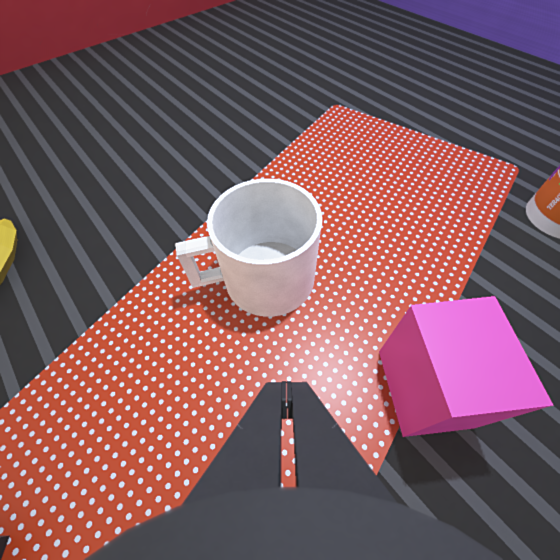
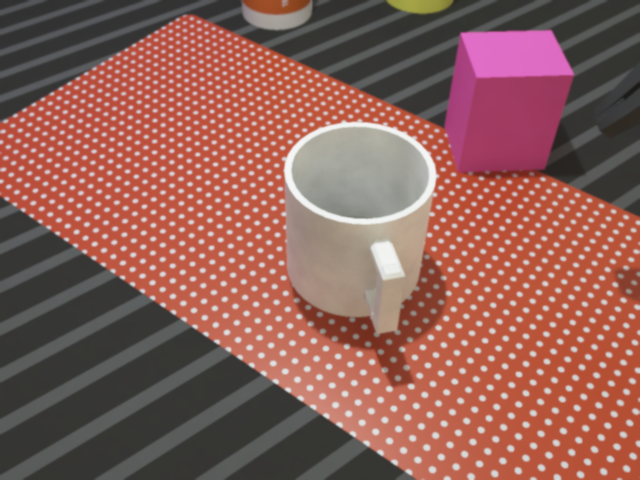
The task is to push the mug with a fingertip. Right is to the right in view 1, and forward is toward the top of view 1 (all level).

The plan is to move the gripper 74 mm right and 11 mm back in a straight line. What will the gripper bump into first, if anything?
Nothing
